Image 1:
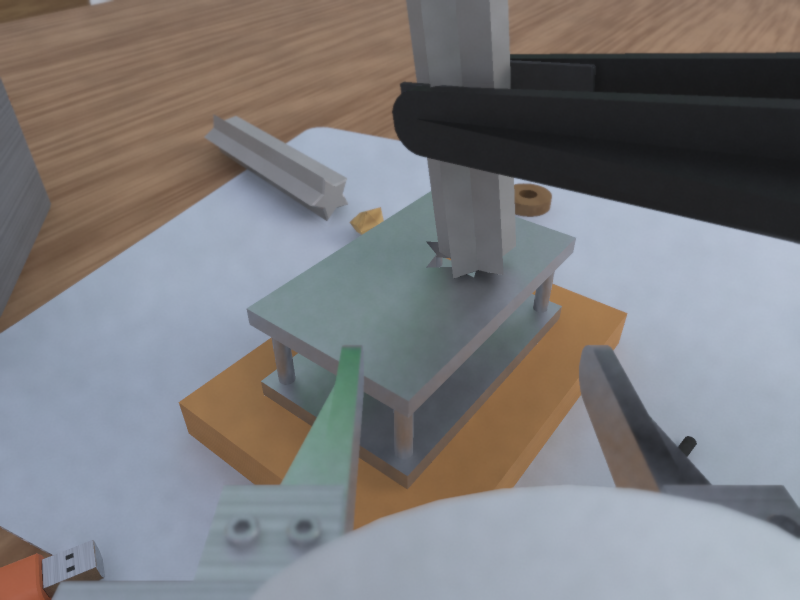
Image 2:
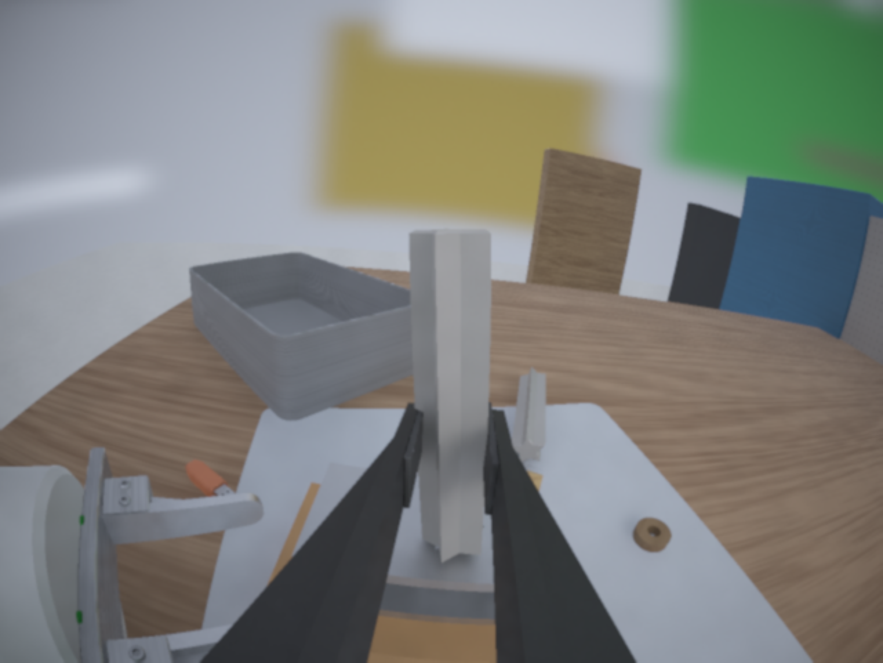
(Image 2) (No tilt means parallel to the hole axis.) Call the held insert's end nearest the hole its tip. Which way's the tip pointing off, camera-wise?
Toward the camera.
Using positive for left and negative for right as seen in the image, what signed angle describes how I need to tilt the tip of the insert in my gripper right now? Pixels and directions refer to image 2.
8°
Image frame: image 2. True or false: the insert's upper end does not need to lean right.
false
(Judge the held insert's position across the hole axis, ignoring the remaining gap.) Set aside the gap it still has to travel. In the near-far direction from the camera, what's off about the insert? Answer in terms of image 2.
It's too near the camera.
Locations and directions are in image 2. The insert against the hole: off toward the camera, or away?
toward the camera
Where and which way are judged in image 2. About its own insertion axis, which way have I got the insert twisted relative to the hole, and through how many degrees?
Counterclockwise, through 15 degrees.
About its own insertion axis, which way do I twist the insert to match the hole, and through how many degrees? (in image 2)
Clockwise, through 15 degrees.
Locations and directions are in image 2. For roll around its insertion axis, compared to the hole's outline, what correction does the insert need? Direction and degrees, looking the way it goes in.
Clockwise 15°
